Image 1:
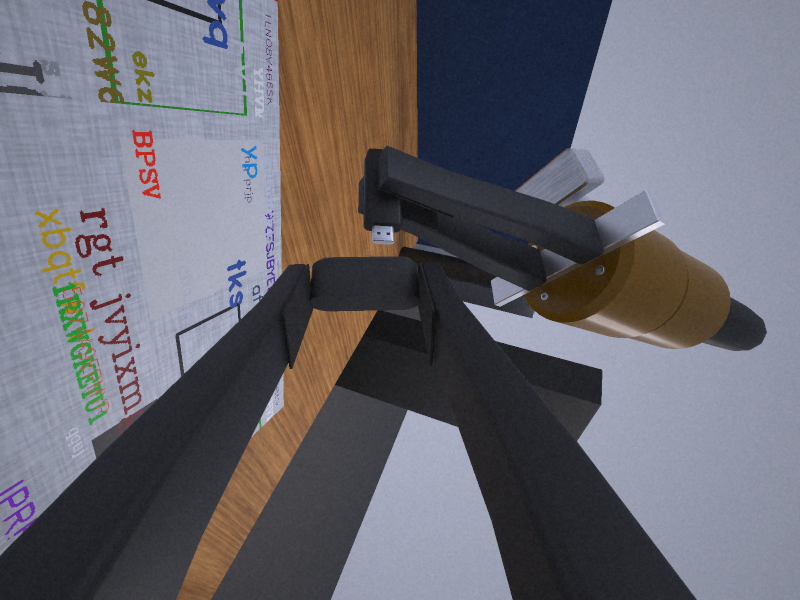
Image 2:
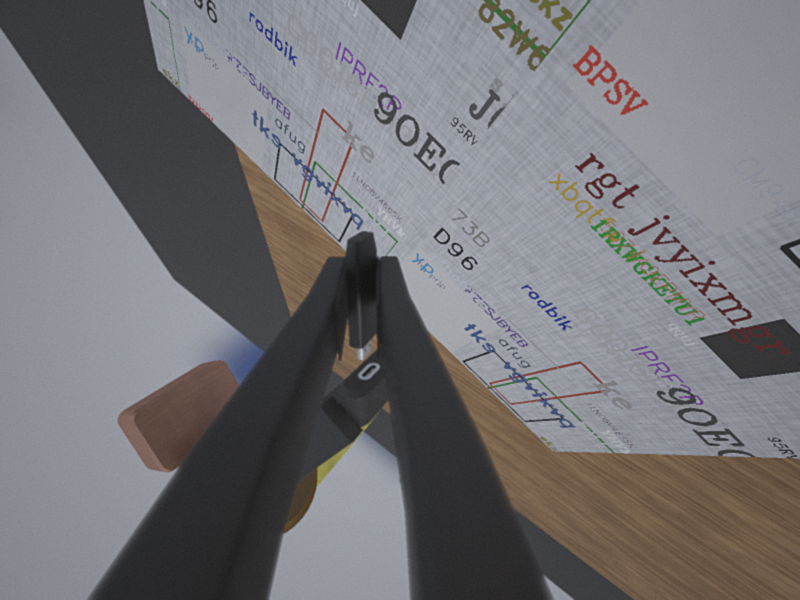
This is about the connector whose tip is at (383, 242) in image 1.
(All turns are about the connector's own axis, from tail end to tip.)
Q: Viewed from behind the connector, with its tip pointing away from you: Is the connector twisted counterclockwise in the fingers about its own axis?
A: No
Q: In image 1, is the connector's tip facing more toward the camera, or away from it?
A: Toward
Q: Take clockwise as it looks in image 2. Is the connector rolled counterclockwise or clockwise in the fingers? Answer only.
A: Clockwise
